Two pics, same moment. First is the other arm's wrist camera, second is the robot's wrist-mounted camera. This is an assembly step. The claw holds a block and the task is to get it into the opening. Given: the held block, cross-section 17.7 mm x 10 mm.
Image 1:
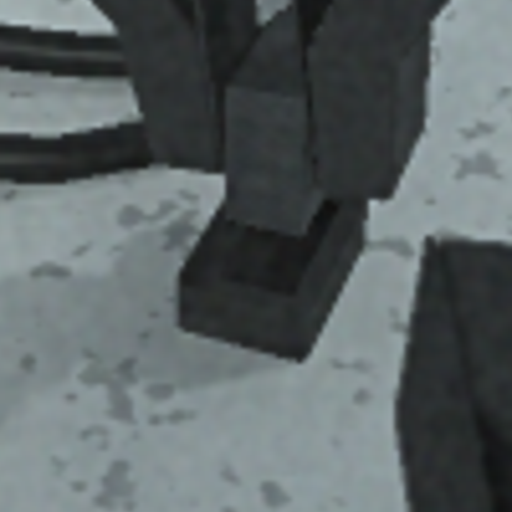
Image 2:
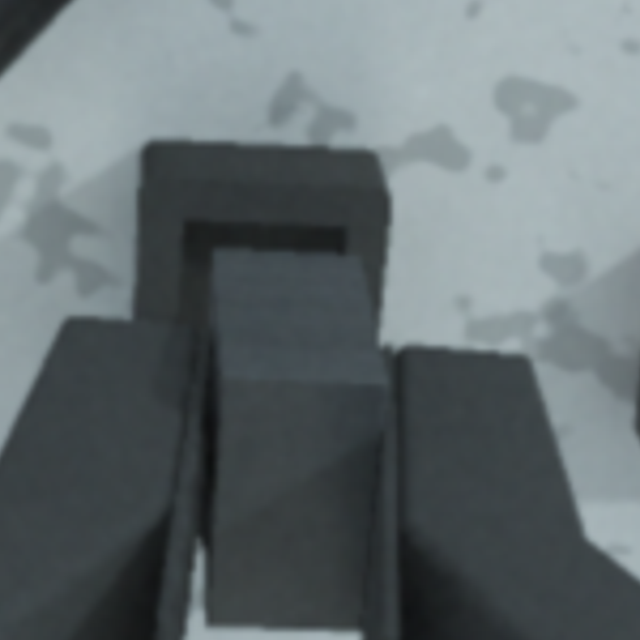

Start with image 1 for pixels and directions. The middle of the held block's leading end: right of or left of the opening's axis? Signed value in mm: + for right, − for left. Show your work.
Leading end at (287, 188), opening at (274, 237)
Gap along the axis ≈ 7.1 mm
Pushed straight in, it lands at (285, 230)
Its miss has a component of 10.8 px right
Scale that way ≈ 7.77 px/mm
Offset = 10.8 / 7.77 = 1.4 mm
So: +1.4

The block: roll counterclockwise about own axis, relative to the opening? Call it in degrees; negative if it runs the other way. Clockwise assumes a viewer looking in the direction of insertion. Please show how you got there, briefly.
Across its leading end, its midline runs from (250, 180) to (324, 196)
Matched to the opening, that would run from (250, 180) to (324, 196)
So it's rolled about 0°
So: 0

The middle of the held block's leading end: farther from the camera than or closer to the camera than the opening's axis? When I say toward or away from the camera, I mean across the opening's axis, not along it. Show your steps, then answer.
Image 1: leading end at (287, 188), opening at (274, 237)
Image 2: leading end at (277, 369), opening at (257, 346)
Let g be the gap along the axis, d the offset away from image 1's camera, and s the offset to the right in image 1
s ≈ 1.4 mm
In image 1 it looks 6.3 mm out along the axis: 0.75 g + 0.66 d = 6.3
In image 2 it looks 1.8 mm out along the axis: 0.44 g - 0.89 d - 0.11 s = 1.8
Solving: g = 7.2 mm, d = 1.4 mm
So: Farther

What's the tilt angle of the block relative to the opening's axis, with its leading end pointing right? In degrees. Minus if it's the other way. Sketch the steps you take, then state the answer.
Leading end at (287, 188)
20 mm back along its center line: (290, 56)
If it were straight, that would be at (292, 59)
The difference has a component of 2.3 px left
At about 8.36 px/mm, that's 2.3 / 8.36 = 0.3 mm
Its back end leans asin(0.3 / 20) = 1° that way, so its leading end points right
So: +1
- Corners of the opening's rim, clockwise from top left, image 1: (257, 182), (342, 202), (292, 296), (204, 273)
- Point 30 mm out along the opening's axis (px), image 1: (281, 46)
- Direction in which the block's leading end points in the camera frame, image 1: [0.02, 0.77, 0.64]
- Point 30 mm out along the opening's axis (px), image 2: (287, 563)
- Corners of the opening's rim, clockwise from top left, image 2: (183, 219), (348, 226), (326, 465), (169, 461)
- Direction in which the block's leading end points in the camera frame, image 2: [-0.08, -0.43, 0.90]
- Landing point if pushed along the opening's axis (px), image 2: (270, 325)

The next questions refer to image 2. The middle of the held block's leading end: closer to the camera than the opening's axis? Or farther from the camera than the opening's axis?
Closer

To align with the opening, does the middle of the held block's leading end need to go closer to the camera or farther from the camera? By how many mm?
1.5 mm farther
